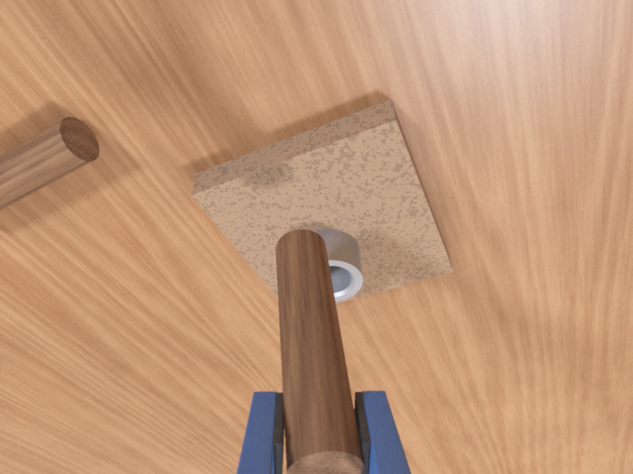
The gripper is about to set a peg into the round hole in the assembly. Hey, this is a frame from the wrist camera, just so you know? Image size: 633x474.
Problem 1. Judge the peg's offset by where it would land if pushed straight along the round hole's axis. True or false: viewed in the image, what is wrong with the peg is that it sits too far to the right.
False
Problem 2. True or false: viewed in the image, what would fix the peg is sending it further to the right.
True
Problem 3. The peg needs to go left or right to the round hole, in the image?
Right
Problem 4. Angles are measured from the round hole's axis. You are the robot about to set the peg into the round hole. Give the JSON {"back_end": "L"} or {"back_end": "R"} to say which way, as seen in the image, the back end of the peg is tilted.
{"back_end": "R"}
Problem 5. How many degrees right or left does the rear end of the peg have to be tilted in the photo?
4° left.
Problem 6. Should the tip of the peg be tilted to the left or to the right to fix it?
The tip should be tilted to the right.
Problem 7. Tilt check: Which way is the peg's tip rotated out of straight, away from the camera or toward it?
The tip is rotated 8° away from the camera.
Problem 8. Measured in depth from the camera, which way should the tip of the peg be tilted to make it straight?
Toward the camera
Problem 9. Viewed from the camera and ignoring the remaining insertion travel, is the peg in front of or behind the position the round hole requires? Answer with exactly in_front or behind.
in_front
